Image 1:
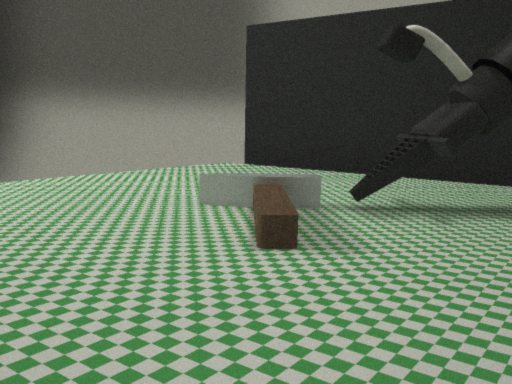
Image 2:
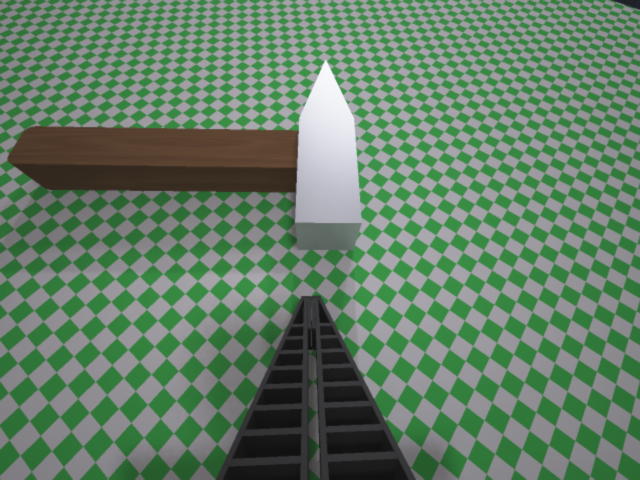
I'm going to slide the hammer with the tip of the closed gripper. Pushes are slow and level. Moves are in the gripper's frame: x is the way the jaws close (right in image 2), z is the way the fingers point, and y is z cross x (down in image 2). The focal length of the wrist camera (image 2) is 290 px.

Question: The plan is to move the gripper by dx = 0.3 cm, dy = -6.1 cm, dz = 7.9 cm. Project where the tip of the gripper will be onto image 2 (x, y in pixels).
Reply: (312, 149)

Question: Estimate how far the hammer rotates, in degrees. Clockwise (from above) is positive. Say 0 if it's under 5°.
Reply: 0

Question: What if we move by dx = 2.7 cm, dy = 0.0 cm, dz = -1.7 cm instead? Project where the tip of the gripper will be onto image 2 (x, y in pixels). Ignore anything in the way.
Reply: (374, 329)

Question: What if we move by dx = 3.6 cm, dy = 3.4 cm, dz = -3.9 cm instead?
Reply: (399, 427)

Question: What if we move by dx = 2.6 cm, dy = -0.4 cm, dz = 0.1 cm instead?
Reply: (365, 297)

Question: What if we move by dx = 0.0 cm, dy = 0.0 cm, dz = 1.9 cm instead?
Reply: (311, 283)
